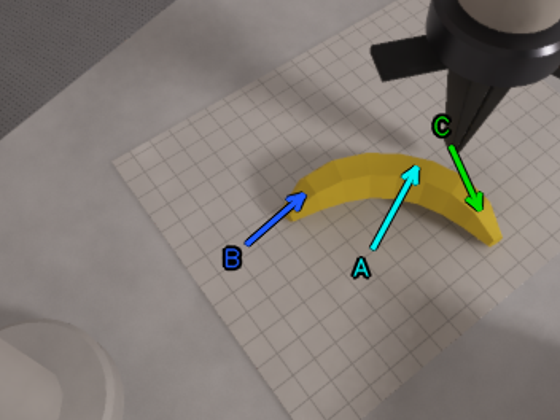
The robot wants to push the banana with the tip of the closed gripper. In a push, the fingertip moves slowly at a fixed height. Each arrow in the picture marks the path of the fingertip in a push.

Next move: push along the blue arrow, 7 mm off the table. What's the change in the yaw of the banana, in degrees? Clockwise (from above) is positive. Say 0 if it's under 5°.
8
